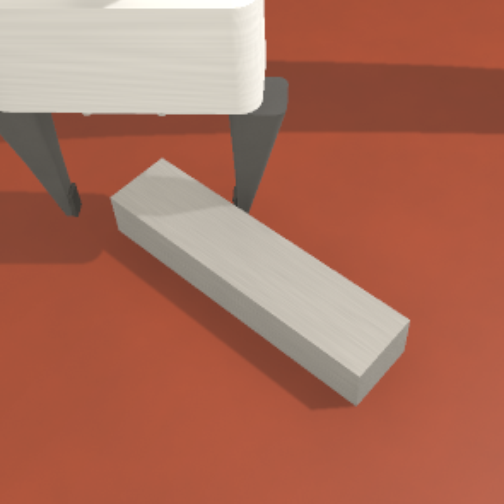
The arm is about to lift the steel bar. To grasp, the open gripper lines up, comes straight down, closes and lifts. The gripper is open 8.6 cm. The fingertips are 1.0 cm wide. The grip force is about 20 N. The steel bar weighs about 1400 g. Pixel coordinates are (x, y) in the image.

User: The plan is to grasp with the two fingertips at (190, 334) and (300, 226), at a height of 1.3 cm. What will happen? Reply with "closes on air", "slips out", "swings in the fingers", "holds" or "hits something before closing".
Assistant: holds
